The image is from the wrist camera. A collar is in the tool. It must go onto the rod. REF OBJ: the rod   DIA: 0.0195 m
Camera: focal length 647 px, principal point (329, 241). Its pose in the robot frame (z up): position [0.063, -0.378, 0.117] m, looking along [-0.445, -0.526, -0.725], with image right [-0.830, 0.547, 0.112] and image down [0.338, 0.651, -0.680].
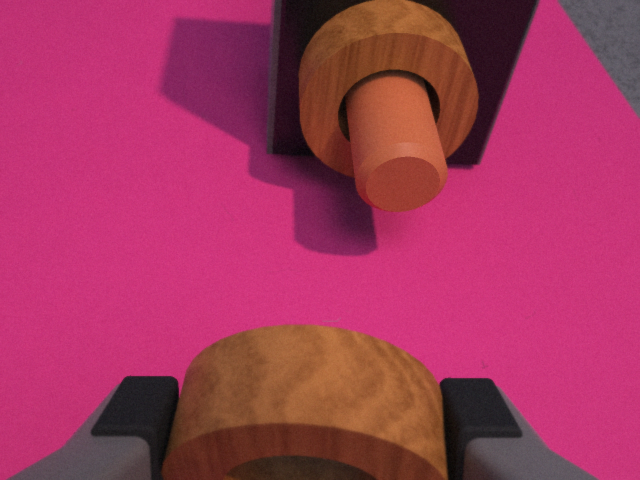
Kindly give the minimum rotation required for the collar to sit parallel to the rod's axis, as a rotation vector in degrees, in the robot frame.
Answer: [0, 0, 7]

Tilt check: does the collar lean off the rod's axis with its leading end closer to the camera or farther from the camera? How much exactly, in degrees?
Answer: 2° farther

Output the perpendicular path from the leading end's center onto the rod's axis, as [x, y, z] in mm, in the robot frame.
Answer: [-17.3, 10.1, 6.2]

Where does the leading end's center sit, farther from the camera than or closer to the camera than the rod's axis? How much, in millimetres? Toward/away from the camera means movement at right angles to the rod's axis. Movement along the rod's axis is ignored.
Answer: 1.6 mm farther

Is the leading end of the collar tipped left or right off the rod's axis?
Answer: Right

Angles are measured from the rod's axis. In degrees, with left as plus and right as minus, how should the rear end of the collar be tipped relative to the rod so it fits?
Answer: -6°

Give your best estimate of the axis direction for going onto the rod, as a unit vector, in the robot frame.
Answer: [-0.50, -0.86, 0.00]
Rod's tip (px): (402, 185)
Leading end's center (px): (312, 399)
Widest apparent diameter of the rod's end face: 75 px
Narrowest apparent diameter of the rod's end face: 54 px
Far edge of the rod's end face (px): (403, 211)
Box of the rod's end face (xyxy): [365, 156, 439, 211]
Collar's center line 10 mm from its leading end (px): (307, 458)
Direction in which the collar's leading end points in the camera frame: [0.06, -0.72, 0.69]
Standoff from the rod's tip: 46.6 mm
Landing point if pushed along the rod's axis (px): (304, 202)
